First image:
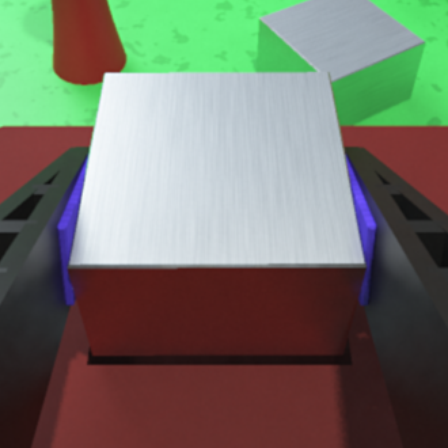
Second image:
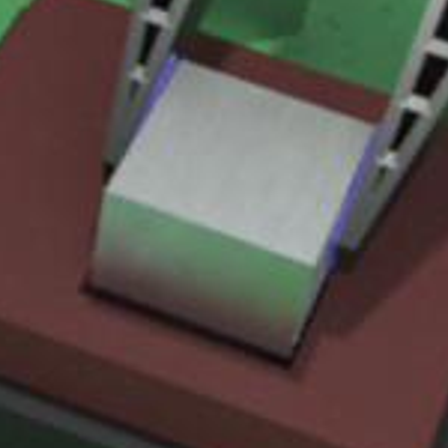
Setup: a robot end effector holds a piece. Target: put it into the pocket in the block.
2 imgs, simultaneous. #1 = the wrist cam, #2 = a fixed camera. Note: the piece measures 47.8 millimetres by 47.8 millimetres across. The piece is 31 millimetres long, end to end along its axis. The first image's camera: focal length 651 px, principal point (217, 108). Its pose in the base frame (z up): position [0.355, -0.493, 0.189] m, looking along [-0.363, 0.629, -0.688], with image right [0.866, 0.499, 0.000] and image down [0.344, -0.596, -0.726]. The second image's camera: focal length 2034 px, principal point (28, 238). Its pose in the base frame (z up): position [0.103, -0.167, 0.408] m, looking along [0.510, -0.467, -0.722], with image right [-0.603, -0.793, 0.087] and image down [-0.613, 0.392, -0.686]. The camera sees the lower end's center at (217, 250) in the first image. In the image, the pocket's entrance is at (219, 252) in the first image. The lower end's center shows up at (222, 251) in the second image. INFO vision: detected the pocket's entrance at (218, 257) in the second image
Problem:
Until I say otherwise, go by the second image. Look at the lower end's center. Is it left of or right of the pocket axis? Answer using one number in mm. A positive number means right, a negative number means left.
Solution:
0

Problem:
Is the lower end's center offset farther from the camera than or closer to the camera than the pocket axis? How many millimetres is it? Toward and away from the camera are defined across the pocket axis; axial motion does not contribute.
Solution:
Farther, 1 mm

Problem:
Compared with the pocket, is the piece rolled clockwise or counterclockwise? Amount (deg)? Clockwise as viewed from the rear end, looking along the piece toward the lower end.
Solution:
0 degrees
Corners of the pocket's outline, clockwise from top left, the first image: (116, 165), (321, 165), (352, 364), (86, 364)
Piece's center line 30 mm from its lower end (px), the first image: (216, 157)
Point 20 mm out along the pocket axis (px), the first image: (219, 194)
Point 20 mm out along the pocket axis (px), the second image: (232, 196)
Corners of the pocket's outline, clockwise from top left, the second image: (154, 153), (354, 223), (289, 371), (76, 292)
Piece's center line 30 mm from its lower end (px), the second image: (244, 159)
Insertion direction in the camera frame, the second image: [-0.09, 0.69, 0.72]
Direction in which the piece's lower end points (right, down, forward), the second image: [-0.09, 0.68, 0.72]
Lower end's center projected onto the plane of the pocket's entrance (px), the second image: (221, 256)
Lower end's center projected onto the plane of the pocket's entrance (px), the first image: (217, 254)
